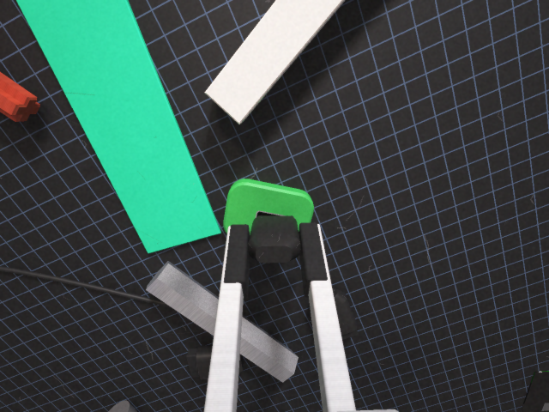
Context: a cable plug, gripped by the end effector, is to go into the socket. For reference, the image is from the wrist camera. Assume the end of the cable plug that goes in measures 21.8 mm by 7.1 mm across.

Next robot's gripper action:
Twist the cable plug 13° clockwise, as seen from its tail end. Then push it straight in.
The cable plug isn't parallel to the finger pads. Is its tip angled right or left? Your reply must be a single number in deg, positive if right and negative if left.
2
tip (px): [275, 221]
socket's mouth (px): [275, 220]
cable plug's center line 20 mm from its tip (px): [274, 236]
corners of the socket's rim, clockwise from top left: [257, 211], [295, 218], [292, 230], [255, 223]
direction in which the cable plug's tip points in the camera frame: [0.02, -0.34, 0.94]
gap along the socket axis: 1.4 mm
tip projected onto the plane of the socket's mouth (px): [274, 220]
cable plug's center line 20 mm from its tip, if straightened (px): [275, 236]
